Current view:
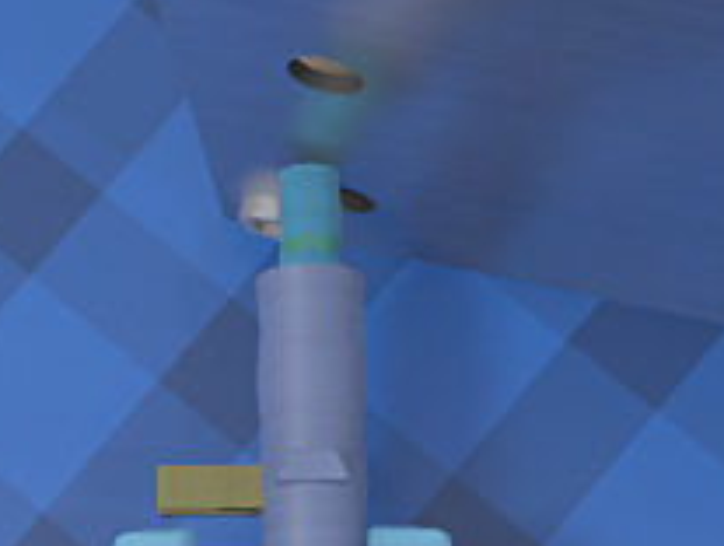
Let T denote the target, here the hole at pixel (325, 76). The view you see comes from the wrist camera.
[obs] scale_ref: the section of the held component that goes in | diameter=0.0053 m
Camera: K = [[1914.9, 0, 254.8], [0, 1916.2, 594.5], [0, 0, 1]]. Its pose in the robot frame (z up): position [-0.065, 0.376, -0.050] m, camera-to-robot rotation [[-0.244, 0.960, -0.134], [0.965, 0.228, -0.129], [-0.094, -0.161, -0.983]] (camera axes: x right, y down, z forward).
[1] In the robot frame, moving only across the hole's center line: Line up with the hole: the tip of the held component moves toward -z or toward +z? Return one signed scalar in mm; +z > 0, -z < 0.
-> 19.3

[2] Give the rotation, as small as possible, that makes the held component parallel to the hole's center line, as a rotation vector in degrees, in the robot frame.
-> [0, -1, -15]

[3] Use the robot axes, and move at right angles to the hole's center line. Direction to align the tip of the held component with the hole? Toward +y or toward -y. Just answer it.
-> +y

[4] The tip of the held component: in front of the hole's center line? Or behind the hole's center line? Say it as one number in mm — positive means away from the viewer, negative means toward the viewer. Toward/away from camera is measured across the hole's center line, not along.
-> 19.4

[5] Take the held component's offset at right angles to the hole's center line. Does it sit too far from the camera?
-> Yes.

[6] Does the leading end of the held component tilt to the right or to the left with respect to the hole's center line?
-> left

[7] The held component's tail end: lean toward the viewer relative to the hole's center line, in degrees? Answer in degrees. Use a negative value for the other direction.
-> 1

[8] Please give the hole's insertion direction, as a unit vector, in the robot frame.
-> [-1.00, 0.00, 0.00]
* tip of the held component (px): (309, 174)
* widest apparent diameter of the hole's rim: 79 px
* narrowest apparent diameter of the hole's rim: 32 px
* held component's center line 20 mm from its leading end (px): (311, 399)
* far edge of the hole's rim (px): (321, 91)
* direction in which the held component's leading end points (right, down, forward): [-0.01, -0.99, 0.15]
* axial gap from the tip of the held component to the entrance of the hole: 0.8 mm
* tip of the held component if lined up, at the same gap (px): (322, 85)
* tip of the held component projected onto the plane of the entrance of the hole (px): (311, 165)
